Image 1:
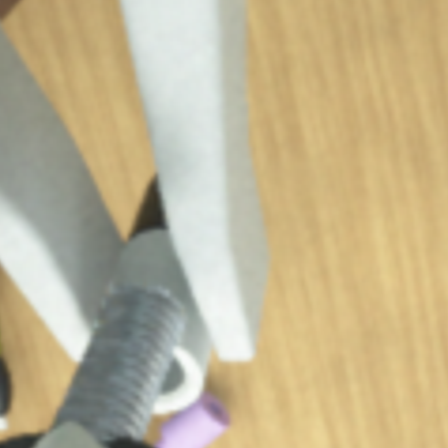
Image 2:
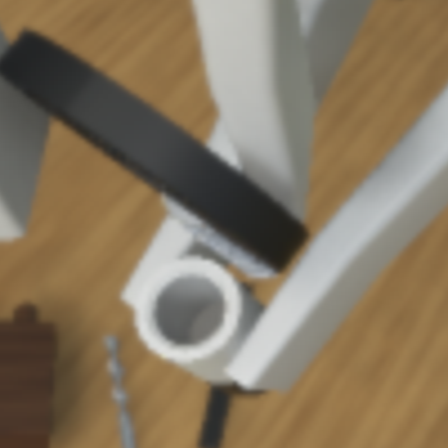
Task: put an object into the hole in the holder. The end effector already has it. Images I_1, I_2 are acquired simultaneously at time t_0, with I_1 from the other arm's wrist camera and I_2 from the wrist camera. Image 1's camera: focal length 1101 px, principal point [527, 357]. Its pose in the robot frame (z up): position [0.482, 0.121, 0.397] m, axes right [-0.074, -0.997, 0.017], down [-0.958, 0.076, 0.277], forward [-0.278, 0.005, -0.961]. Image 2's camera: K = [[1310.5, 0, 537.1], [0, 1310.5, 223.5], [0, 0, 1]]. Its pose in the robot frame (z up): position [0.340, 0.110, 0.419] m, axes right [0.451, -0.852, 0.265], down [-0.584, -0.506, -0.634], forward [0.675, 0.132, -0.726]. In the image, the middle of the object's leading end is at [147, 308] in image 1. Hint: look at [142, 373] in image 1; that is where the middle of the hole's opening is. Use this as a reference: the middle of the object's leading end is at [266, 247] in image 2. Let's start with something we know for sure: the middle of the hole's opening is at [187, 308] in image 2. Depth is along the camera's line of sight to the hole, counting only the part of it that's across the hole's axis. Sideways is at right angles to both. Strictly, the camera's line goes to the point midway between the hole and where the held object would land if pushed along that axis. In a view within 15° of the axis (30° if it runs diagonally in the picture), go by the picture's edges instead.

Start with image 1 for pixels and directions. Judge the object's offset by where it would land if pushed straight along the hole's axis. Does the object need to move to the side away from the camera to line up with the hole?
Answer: Yes
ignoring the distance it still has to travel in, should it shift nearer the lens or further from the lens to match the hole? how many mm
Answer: further from the lens, 14.6 mm
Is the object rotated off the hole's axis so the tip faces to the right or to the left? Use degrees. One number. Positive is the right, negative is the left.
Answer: 3
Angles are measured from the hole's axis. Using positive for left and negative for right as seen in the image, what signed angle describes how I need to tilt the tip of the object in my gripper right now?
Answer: 3°
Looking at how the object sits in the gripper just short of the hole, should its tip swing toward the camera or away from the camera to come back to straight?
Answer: Its tip should swing 4° away from the camera.
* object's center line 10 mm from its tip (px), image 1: [123, 368]
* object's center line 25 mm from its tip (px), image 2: [206, 197]
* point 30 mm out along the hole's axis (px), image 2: [119, 258]
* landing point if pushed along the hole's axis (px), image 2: [268, 250]
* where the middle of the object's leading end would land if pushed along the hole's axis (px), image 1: [150, 298]
